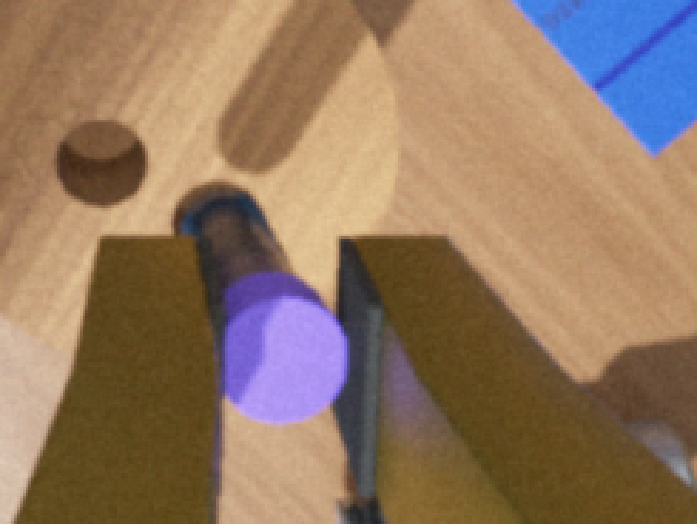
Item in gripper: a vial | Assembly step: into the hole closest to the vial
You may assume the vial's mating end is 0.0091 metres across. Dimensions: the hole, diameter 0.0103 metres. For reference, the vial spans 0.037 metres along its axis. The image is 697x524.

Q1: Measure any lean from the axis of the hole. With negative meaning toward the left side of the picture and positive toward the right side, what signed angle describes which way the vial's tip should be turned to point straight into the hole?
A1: +4°
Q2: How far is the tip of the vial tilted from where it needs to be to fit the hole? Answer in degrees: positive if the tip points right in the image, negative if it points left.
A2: -4°
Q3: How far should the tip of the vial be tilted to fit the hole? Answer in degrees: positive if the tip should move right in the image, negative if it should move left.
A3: +4°
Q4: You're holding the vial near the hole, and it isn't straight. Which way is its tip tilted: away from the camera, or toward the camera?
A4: away
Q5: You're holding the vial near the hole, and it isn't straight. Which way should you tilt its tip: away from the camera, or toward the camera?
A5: toward
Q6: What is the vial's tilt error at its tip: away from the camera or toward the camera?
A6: The tip is off by 4° away from the camera.
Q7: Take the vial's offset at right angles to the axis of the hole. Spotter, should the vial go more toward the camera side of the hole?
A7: No
